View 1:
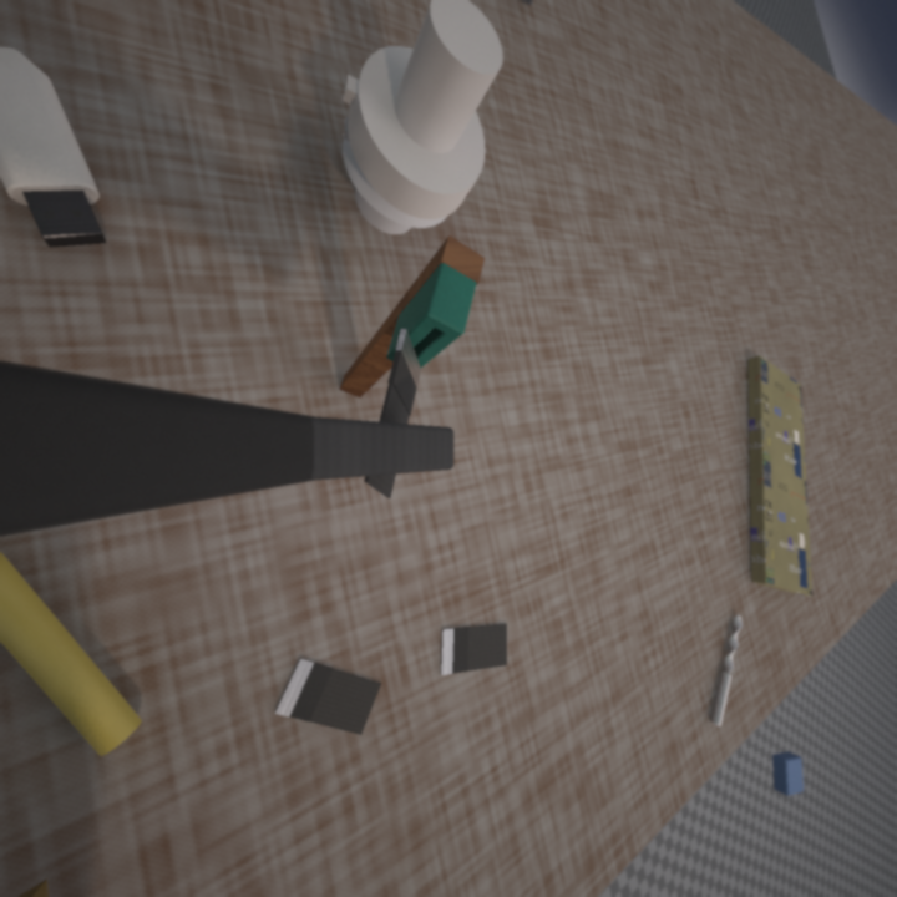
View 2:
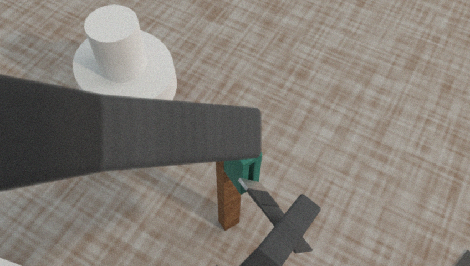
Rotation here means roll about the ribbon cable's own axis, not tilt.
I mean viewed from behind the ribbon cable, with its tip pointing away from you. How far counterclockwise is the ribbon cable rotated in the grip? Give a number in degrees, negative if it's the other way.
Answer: -26.8

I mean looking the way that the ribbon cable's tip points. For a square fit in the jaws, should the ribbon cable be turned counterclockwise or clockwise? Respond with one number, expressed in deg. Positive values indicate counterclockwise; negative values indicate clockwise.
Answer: 26.8
